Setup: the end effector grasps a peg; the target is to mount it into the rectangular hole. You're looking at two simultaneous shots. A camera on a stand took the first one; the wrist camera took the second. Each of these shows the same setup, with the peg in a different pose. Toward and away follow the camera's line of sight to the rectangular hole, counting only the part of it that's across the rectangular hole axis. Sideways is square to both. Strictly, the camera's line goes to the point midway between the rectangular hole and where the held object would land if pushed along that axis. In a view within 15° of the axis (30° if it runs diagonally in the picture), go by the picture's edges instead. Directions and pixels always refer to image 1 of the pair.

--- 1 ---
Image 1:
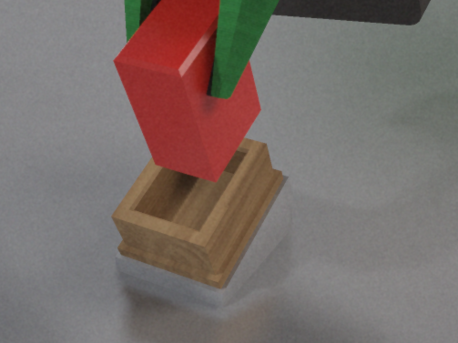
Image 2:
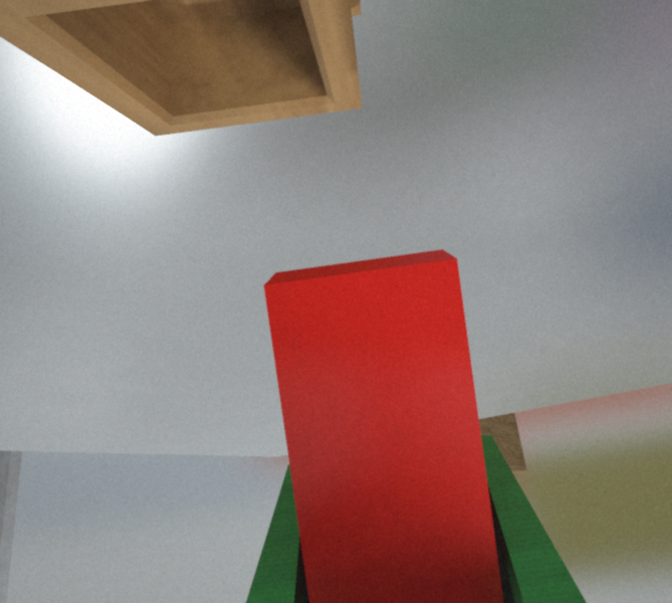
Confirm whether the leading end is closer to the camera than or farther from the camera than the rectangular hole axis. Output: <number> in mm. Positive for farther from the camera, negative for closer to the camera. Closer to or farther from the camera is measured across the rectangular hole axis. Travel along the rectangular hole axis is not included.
-10.9
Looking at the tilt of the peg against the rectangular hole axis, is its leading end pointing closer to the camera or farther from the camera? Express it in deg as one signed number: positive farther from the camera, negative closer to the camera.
0
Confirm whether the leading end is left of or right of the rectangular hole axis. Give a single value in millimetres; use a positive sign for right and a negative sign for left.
9.6
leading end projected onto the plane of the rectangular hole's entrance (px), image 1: (227, 194)

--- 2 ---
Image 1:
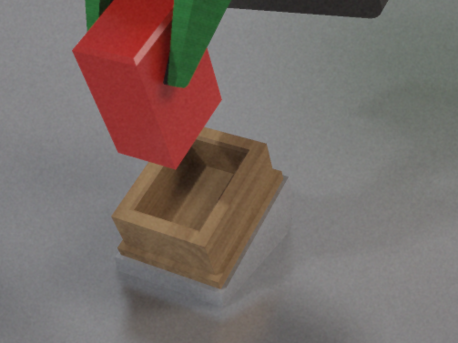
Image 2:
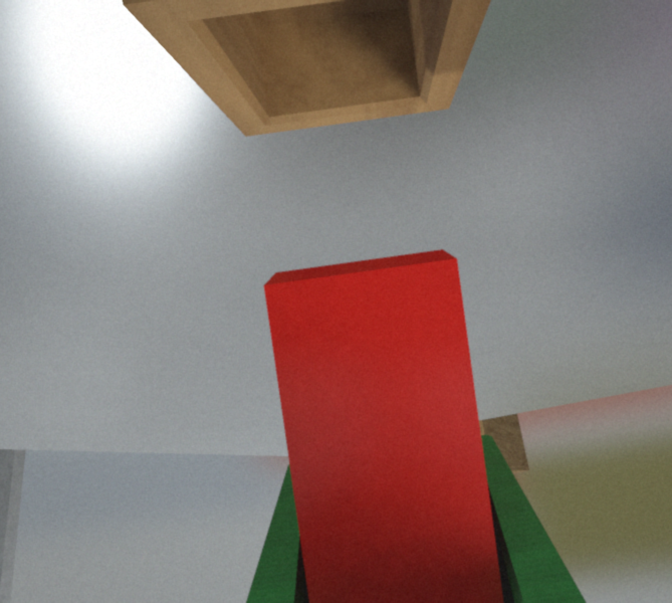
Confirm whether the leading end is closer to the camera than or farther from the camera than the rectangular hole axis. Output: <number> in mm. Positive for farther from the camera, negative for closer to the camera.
0.0
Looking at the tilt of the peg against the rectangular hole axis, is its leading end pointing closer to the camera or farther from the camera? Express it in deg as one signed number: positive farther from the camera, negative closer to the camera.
0
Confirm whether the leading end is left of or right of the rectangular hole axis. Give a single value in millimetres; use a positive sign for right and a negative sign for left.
0.0
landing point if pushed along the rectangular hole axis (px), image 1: (190, 179)

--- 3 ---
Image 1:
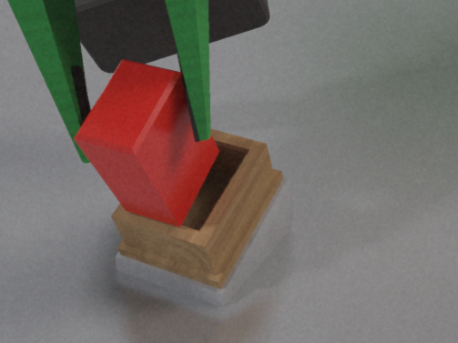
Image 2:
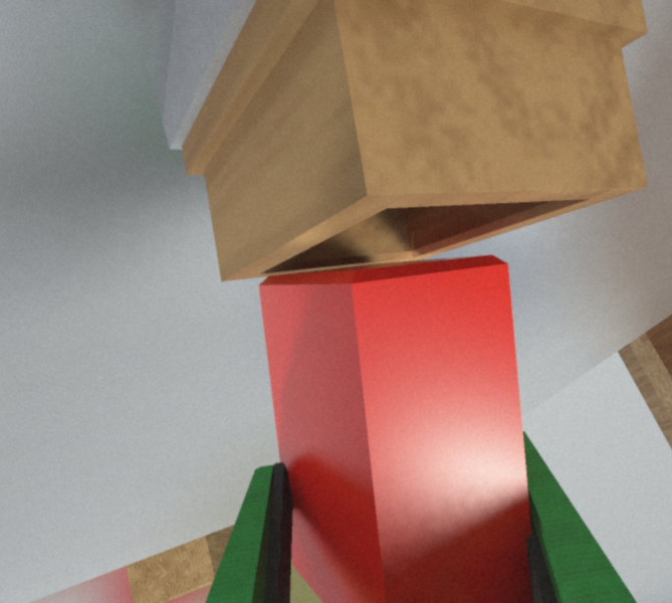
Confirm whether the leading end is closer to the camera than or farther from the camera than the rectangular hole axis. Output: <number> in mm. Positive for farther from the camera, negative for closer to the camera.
-0.8
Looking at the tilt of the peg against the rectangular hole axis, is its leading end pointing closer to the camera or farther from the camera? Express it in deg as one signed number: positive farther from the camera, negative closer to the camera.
6
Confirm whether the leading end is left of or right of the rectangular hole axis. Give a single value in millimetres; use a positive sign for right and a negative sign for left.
-5.2
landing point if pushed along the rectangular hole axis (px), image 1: (175, 186)

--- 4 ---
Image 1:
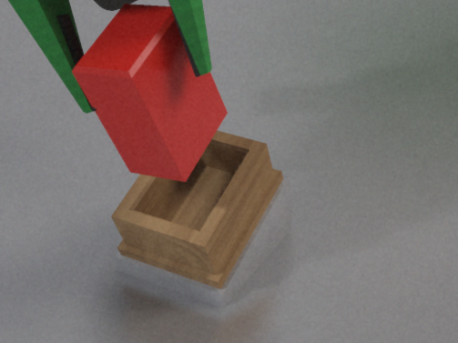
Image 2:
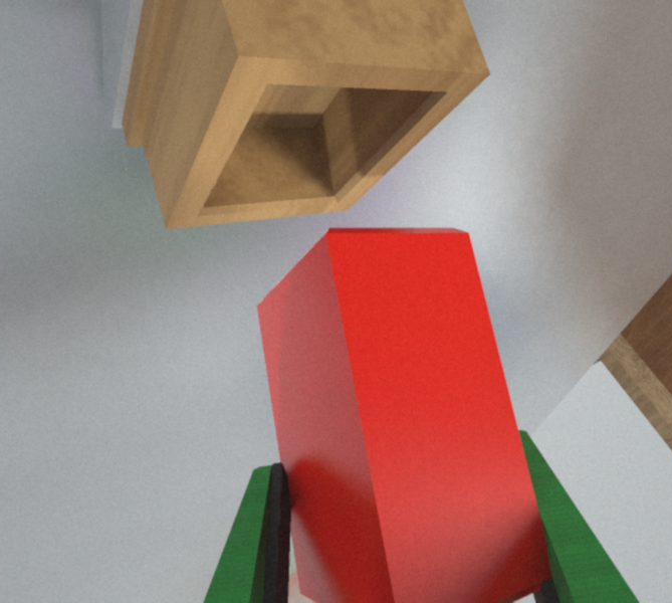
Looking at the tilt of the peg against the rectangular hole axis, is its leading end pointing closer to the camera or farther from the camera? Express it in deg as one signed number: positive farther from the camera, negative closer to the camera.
-6
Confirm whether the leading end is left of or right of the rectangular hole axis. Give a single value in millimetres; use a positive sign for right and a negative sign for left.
0.9
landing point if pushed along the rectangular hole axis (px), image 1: (193, 178)
